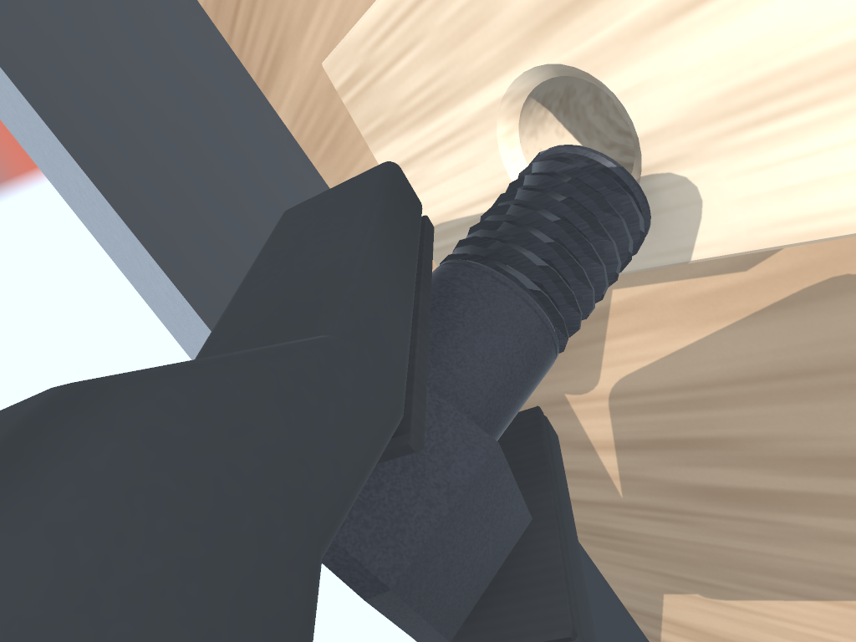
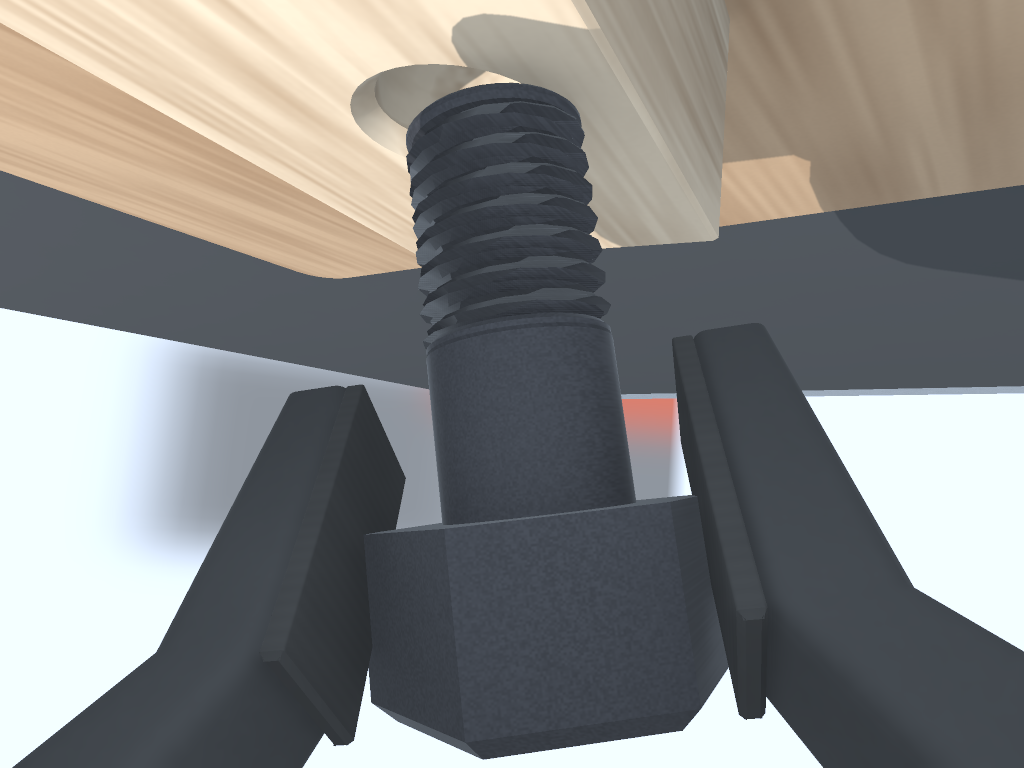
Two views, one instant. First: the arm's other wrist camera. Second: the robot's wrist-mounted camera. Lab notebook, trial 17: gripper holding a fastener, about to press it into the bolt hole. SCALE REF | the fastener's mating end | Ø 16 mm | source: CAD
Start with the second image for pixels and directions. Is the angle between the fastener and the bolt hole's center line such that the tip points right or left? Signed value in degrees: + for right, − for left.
-11
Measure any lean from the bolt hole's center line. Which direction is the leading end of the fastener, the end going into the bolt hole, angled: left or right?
left
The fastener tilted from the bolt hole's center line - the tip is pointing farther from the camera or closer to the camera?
Farther
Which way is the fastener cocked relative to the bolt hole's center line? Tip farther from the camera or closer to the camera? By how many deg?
Farther, 3°
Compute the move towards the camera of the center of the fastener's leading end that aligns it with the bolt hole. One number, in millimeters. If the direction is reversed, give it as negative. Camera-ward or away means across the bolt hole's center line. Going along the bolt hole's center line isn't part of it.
-5.7
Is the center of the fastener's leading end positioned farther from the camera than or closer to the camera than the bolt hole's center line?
Closer
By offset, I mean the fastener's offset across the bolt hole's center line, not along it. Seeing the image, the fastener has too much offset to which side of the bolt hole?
The right
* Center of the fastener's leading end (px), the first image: x=589, y=199
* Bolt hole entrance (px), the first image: x=562, y=151
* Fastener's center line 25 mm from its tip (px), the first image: x=460, y=357
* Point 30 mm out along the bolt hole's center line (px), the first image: x=379, y=281
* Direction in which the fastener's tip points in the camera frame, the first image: [0.61, -0.70, 0.36]
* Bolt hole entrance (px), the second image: x=458, y=125
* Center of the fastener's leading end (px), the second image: x=493, y=131
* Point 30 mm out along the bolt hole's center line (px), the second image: x=426, y=438
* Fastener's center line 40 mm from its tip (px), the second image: x=549, y=600
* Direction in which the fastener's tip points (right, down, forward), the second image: [-0.12, -0.98, 0.16]
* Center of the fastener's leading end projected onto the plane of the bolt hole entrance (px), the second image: x=496, y=99
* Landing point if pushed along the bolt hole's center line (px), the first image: x=603, y=188
